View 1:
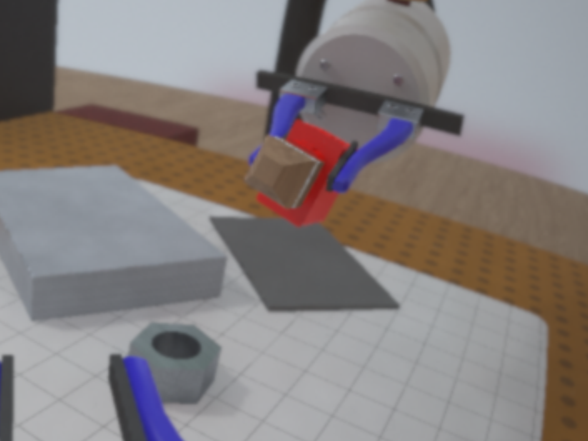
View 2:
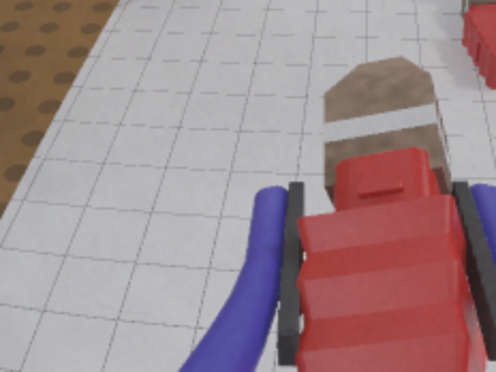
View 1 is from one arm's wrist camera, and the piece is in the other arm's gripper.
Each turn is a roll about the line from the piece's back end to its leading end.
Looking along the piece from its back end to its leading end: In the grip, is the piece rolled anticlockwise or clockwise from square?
Anticlockwise
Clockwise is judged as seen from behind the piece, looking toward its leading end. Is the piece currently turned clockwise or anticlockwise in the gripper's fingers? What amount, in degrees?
15 degrees anticlockwise
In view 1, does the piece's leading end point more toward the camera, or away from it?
Toward
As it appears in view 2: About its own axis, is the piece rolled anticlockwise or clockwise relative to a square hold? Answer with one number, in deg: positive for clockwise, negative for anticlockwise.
-15
